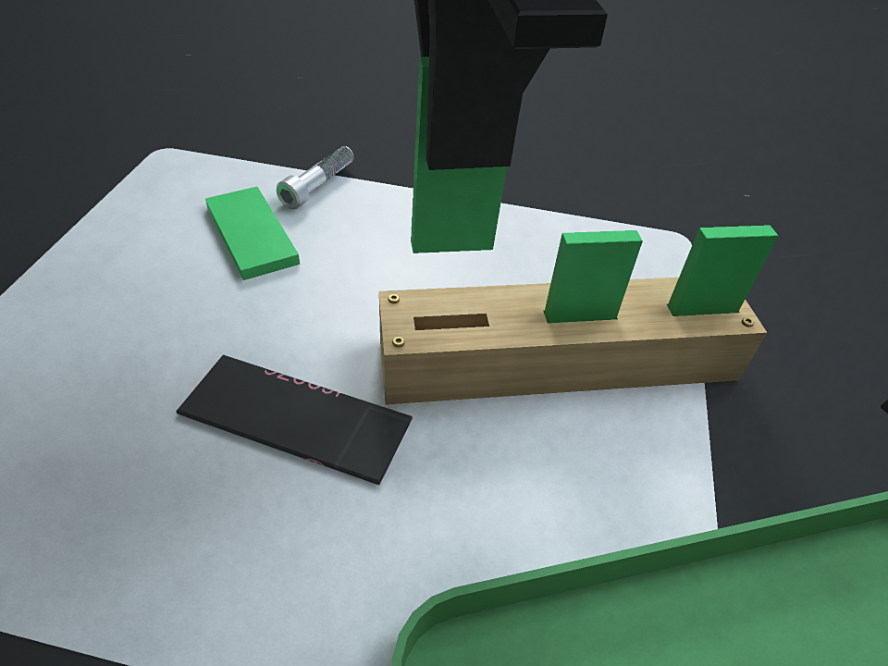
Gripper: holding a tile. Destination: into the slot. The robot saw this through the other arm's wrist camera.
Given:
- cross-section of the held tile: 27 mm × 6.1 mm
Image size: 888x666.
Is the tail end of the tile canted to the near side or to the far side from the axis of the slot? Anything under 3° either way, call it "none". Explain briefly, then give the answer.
If it were straight, the tile would be seen about 52° from end-on
It's seen about 51° from end-on
Its tail end leans 52 - 51 = 1° to the near side, so its lower end points to the far side
=> none
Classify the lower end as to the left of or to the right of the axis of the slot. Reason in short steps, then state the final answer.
Lower end at (451, 246), slot at (451, 321)
Gap along the axis ≈ 35.8 mm
Pushed straight in, it lands at (446, 322)
Its miss has a component of 5.3 px left
Scale that way ≈ 2.67 px/mm
Offset = 5.3 / 2.67 = 2.0 mm
=> Left
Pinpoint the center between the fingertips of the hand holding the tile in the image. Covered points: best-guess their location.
(464, 151)
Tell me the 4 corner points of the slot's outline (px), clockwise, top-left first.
(413, 317), (486, 313), (489, 326), (415, 330)
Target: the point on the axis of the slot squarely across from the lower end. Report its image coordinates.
(457, 245)
